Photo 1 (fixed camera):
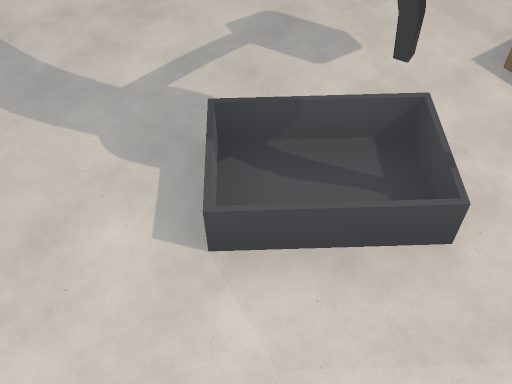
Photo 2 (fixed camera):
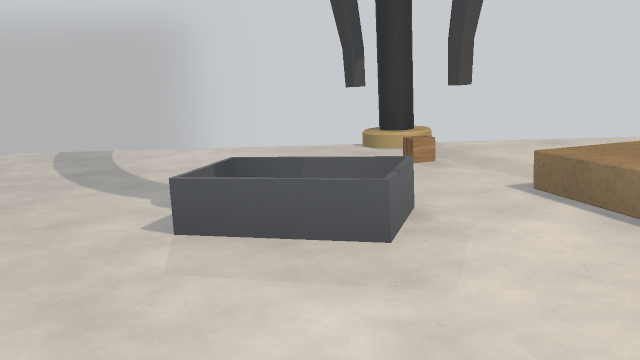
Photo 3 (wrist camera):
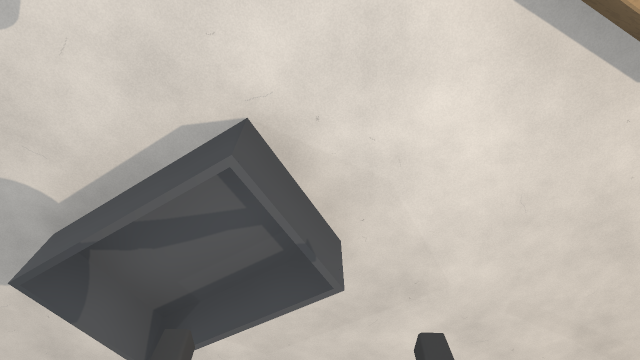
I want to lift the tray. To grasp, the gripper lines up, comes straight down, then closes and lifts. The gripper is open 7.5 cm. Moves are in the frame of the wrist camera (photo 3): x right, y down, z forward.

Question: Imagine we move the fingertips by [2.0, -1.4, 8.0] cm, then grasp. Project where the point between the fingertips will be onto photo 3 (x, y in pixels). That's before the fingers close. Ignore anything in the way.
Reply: [346, 251]

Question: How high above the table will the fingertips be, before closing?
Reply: 1.3 cm

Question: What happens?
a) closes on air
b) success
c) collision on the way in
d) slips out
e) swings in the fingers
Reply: b
